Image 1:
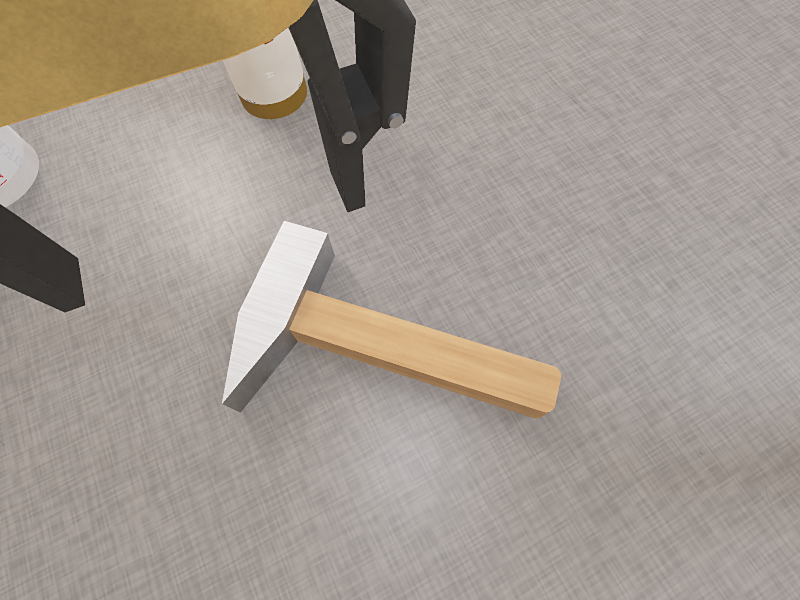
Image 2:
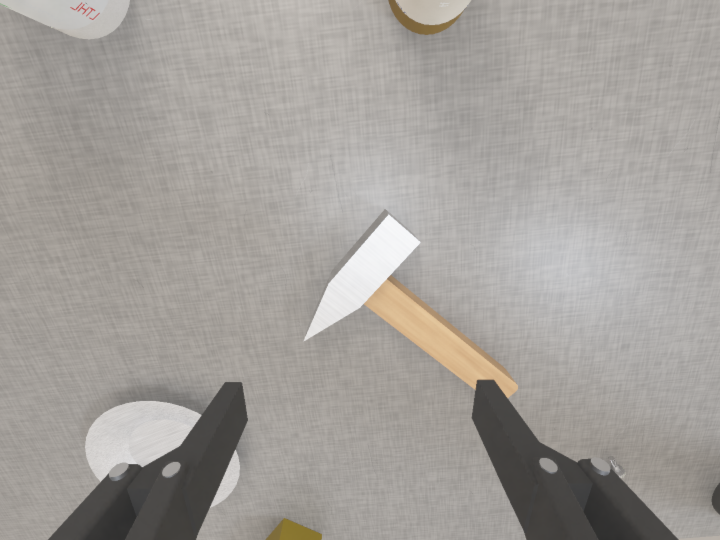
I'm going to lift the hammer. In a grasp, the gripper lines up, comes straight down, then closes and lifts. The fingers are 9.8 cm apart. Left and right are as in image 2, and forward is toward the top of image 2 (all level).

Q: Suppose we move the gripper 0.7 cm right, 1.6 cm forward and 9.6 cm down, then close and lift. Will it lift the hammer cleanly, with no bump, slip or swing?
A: No.
